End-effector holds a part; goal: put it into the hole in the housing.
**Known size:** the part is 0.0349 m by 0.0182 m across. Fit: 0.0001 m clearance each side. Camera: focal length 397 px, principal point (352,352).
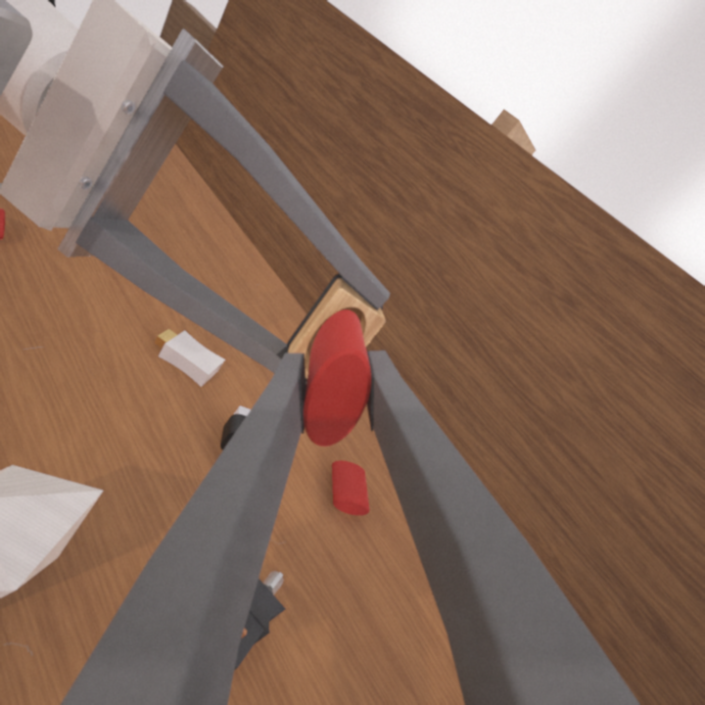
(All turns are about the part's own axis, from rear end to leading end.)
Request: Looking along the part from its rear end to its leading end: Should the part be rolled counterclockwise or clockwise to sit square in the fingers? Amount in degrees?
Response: 19.1° counterclockwise
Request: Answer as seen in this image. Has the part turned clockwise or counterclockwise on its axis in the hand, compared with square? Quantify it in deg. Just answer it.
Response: 19.1° clockwise
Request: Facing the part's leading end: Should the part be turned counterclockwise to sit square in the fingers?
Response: No
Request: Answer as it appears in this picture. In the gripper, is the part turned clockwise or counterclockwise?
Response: Clockwise
